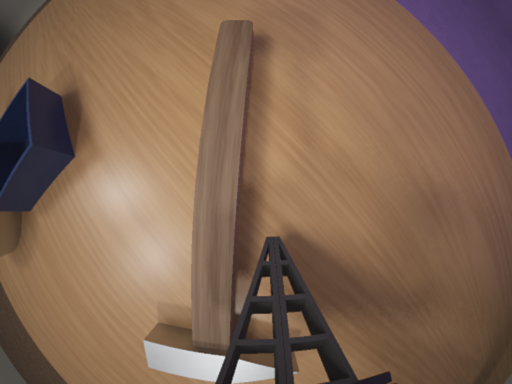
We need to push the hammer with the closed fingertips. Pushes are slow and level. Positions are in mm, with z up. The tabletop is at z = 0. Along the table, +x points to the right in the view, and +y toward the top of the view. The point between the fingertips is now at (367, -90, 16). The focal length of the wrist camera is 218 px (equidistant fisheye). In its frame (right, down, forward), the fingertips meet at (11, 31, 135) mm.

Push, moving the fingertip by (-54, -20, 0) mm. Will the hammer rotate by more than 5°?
Yes

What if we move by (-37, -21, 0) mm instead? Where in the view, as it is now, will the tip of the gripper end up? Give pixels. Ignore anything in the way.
(214, 270)
